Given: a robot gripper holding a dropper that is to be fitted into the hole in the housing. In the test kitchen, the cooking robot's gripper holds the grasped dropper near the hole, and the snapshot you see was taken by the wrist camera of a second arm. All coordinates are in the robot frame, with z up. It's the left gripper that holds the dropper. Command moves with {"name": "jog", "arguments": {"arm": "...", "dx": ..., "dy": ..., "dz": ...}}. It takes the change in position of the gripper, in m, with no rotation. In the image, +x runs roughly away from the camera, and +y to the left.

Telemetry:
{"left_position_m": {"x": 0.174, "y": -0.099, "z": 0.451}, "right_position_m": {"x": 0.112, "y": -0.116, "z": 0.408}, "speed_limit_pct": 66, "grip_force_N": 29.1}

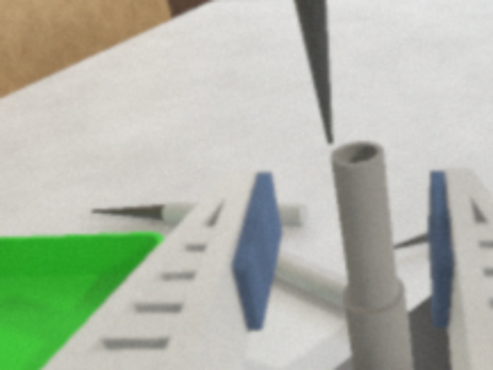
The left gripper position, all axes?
{"x": 0.174, "y": -0.099, "z": 0.451}
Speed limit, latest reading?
66%
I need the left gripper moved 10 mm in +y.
{"name": "jog", "arguments": {"arm": "left", "dx": 0.000, "dy": 0.010, "dz": 0.000}}
